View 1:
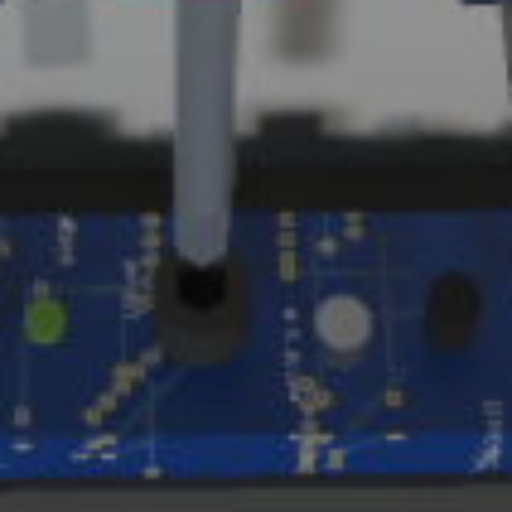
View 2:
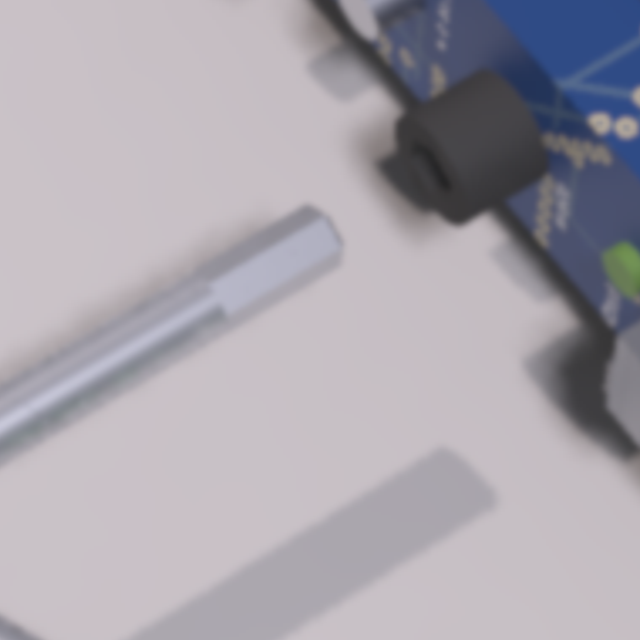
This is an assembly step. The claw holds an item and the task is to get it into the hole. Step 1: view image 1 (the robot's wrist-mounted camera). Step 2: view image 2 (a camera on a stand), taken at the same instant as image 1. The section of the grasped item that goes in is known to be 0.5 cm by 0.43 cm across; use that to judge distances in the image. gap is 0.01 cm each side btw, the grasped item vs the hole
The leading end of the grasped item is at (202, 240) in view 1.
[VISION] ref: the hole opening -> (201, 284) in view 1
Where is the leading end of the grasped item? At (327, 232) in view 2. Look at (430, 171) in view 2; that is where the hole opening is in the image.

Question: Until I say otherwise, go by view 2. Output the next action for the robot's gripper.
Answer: It's lined up and straight, so slide it straight in.
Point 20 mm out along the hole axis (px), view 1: (203, 181)
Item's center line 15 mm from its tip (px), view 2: (148, 338)
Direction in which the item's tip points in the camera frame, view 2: [0.83, -0.46, 0.32]
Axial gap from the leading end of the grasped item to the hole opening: 9 mm
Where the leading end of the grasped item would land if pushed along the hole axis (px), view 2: (430, 171)
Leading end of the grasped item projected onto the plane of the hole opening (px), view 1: (201, 285)
